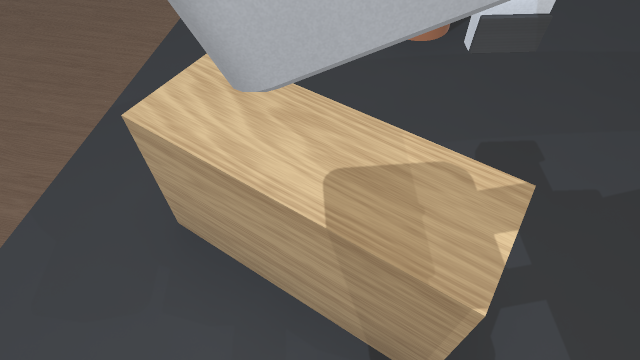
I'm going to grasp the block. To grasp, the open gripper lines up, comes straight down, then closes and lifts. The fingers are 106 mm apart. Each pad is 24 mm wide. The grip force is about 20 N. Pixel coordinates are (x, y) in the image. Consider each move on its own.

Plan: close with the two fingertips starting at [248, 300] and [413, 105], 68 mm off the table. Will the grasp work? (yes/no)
yes

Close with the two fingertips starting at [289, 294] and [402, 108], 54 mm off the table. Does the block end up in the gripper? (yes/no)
yes

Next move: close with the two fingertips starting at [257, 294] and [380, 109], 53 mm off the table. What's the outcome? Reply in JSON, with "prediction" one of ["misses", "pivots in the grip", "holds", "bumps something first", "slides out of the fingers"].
{"prediction": "holds"}

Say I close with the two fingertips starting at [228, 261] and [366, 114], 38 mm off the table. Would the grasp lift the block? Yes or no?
Yes

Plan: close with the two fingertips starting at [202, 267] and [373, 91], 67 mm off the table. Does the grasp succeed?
Yes.

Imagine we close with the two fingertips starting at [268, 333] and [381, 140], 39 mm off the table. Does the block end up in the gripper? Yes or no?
Yes
